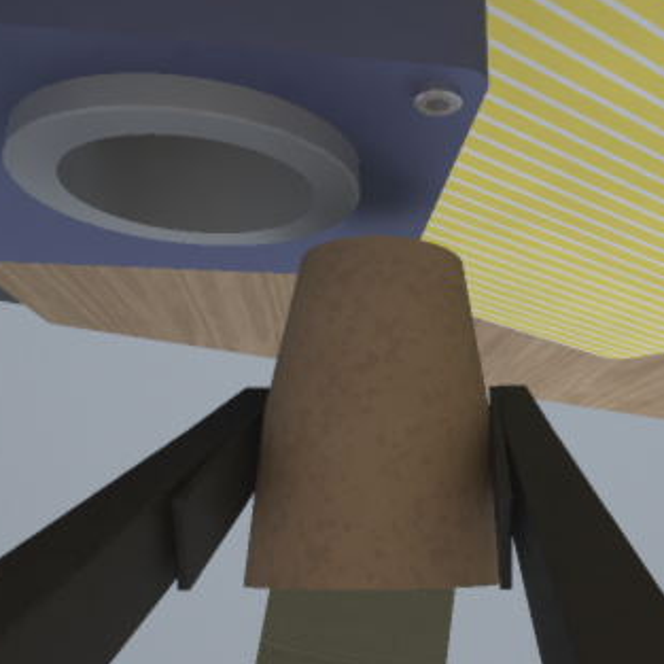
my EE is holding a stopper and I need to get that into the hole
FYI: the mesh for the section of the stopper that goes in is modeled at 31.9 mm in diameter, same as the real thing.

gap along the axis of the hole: 5.0 mm
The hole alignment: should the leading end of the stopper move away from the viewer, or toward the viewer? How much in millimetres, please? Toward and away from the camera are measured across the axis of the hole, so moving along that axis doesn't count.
toward, 12.8 mm
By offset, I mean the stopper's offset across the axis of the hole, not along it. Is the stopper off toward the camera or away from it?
away
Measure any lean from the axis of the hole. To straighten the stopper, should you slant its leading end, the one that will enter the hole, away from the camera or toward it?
toward
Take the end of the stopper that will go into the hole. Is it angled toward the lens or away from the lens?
Away from the lens
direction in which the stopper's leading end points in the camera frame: [-0.01, -0.94, 0.33]
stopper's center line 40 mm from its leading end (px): (375, 542)
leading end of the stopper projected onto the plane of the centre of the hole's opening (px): (383, 235)
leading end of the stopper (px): (382, 266)
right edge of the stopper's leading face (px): (461, 271)
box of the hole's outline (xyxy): [57, 134, 315, 233]
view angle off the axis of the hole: 68°
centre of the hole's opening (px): (192, 191)
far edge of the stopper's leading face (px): (374, 290)
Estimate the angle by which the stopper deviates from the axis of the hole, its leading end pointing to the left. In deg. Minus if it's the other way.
-1
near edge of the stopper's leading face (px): (393, 236)
